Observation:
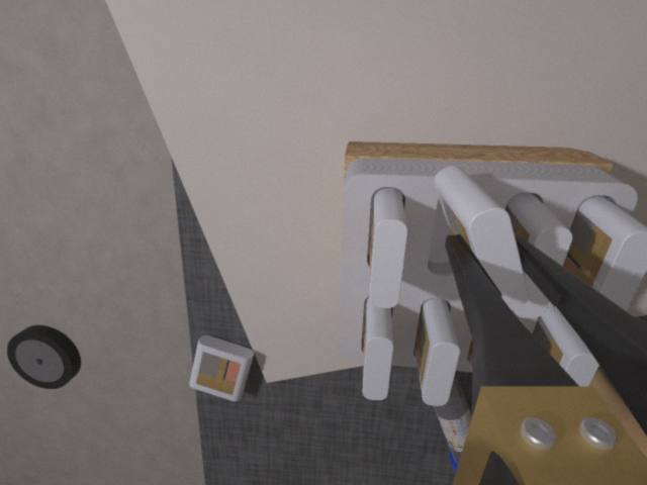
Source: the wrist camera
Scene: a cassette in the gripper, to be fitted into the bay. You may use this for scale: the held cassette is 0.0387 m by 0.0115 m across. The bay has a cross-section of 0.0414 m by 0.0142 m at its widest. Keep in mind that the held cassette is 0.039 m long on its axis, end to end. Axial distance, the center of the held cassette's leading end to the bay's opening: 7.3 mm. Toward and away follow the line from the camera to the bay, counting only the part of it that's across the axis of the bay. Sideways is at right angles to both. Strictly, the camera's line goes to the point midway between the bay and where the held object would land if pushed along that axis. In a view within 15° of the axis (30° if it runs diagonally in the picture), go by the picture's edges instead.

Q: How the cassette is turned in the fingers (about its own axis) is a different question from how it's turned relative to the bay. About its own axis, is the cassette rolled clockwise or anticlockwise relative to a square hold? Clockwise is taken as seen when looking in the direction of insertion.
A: anticlockwise

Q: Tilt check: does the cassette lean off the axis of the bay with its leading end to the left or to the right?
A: left

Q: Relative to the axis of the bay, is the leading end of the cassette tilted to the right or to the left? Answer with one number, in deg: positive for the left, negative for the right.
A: 6

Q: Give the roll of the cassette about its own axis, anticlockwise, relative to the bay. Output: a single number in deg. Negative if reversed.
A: 25

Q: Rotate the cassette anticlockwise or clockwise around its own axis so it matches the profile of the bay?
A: clockwise

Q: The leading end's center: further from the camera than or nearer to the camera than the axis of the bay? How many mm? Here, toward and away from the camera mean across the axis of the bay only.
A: 13 mm nearer

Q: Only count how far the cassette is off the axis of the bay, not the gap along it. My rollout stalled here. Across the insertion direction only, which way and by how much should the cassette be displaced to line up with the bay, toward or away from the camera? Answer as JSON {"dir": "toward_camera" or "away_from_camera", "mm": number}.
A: {"dir": "away_from_camera", "mm": 13}

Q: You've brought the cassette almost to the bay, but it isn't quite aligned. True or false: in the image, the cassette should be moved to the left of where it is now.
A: True

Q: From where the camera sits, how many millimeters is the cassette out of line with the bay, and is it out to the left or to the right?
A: 7 mm, to the right

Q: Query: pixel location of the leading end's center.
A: [459, 211]

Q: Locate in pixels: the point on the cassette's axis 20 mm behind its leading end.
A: [477, 234]

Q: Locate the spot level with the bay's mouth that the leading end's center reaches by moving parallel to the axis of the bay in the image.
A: [455, 203]

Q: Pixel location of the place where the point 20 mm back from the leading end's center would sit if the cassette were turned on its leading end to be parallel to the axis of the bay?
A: [471, 234]

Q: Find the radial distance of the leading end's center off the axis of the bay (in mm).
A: 15
